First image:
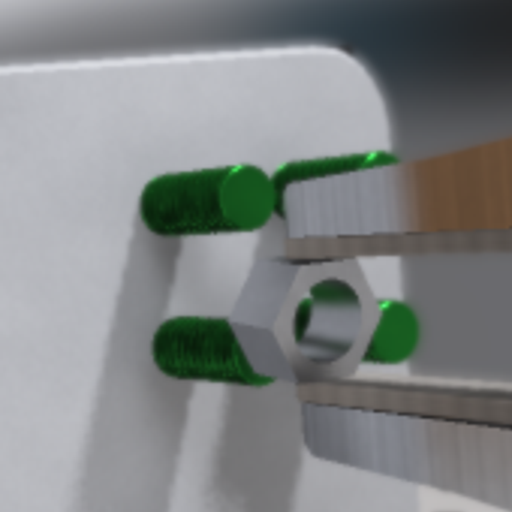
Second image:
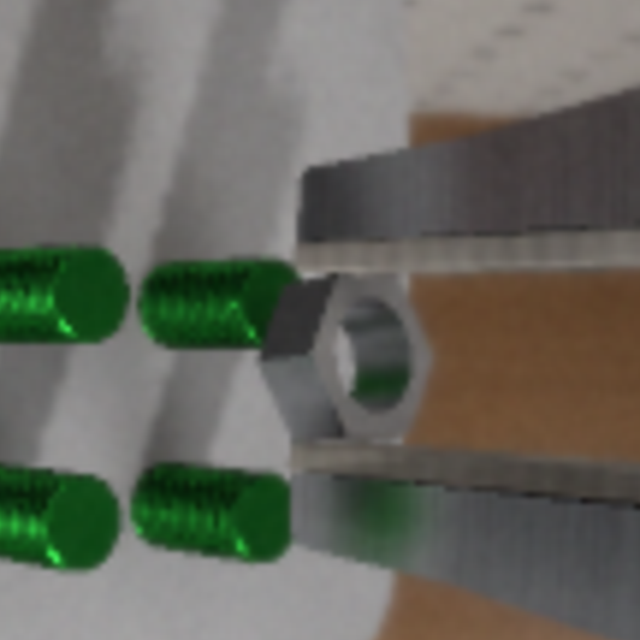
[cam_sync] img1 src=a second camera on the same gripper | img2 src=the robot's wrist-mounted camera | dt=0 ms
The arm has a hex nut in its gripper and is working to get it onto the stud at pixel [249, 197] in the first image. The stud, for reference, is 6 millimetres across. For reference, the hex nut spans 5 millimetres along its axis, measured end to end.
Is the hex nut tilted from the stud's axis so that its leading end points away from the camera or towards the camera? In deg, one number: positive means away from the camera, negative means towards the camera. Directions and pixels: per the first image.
0
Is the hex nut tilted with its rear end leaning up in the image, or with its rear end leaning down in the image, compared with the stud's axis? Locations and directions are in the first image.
Down
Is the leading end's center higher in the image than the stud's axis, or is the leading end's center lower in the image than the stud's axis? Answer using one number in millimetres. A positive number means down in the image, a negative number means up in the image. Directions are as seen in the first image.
9.8
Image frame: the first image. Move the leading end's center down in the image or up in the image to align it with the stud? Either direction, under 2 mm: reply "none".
Up
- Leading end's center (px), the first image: (279, 312)
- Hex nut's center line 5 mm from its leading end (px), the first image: (327, 321)
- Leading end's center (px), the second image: (316, 364)
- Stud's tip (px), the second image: (268, 518)
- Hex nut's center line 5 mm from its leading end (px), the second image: (373, 355)
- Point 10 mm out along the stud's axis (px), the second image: (380, 533)
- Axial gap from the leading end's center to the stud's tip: 3.1 mm
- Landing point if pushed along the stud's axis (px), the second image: (283, 363)
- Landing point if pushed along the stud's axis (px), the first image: (252, 311)
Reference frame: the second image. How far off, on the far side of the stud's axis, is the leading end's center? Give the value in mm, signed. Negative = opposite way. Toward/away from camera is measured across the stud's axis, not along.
0.2
